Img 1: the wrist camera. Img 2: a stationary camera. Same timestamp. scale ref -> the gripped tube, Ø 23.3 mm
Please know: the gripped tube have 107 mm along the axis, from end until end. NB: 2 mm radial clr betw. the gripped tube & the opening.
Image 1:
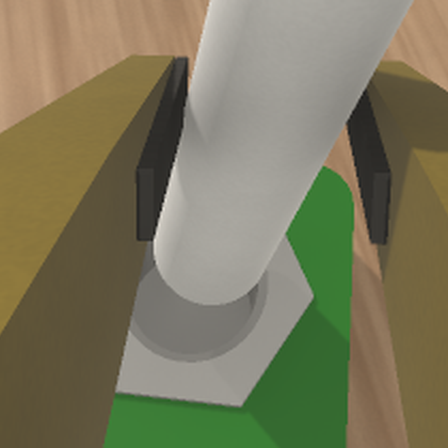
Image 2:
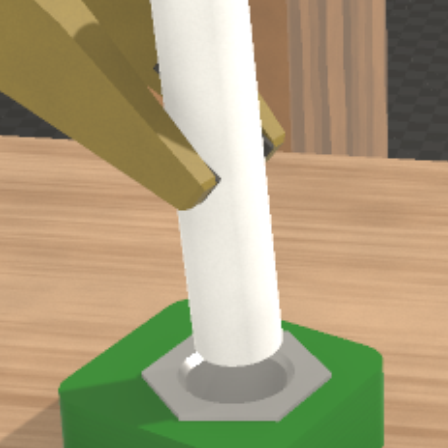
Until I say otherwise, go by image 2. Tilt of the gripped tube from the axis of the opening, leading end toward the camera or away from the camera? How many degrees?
away, 4°

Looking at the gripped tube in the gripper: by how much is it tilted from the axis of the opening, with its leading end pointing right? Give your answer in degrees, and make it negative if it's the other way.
+3

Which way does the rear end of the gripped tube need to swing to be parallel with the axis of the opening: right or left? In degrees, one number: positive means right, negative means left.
+3

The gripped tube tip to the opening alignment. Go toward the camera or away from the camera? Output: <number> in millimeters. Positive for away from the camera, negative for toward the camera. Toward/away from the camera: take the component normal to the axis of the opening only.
+4.2

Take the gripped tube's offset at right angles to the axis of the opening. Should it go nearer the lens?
No

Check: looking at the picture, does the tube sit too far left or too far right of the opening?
Too far right

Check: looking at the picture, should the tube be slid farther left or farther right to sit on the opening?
Farther left
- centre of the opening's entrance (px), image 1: (193, 281)
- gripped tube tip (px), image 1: (211, 244)
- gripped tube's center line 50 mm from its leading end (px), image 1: (257, 126)
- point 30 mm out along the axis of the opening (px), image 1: (198, 223)
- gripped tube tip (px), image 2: (238, 340)
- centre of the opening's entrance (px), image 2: (236, 372)
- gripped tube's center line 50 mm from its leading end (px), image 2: (219, 177)
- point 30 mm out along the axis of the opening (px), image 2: (231, 274)
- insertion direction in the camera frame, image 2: [0.03, 0.90, 0.44]
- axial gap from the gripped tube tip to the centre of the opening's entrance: 12.3 mm
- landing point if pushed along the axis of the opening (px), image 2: (240, 380)
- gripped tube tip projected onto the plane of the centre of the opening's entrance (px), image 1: (209, 266)

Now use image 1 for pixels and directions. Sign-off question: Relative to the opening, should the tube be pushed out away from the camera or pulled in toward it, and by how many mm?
In toward the camera, 3.2 mm

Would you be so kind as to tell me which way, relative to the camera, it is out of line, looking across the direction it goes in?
Away from the camera
